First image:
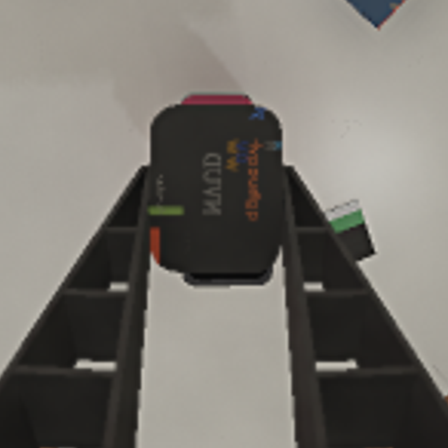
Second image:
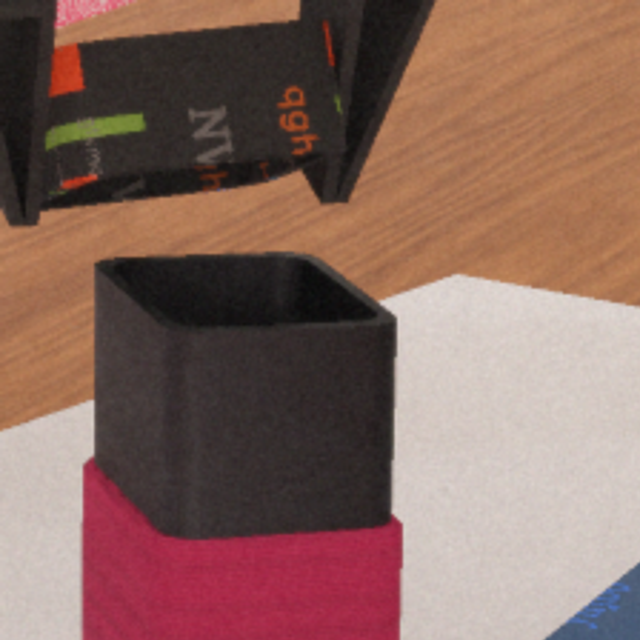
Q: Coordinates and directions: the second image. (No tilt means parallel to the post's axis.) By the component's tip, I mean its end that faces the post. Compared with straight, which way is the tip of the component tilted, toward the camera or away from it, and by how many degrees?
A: Toward the camera, 16.5°

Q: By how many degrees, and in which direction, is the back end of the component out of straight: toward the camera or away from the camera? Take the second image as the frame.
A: 16.5°, away from the camera

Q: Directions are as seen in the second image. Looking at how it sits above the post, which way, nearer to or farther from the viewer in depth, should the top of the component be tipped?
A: Toward the viewer

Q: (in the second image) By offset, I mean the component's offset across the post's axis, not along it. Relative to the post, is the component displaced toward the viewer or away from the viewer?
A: Away from the viewer

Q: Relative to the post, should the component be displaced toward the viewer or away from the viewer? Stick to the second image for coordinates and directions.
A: Toward the viewer

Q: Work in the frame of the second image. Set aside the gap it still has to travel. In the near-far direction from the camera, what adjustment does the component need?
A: Move it nearer the camera.

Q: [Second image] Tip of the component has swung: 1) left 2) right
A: 2

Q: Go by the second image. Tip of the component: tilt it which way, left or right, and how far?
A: 9.7° to the left

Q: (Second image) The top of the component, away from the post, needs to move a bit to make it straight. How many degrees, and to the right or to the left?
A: 9.7° to the right

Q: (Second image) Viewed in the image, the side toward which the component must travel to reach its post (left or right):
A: Right

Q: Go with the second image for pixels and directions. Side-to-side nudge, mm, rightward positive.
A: 7.2 mm

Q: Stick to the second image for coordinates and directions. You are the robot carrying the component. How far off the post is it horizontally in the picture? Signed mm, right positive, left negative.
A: -7.2 mm
